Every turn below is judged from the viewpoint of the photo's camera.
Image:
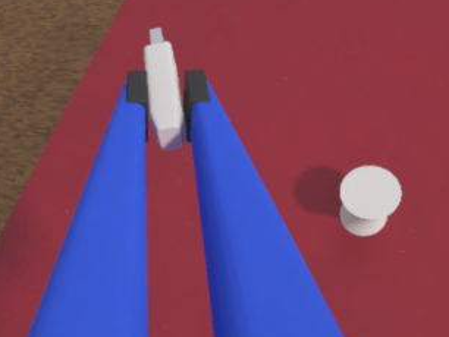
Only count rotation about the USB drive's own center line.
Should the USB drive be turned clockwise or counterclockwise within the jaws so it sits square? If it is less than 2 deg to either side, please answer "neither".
clockwise
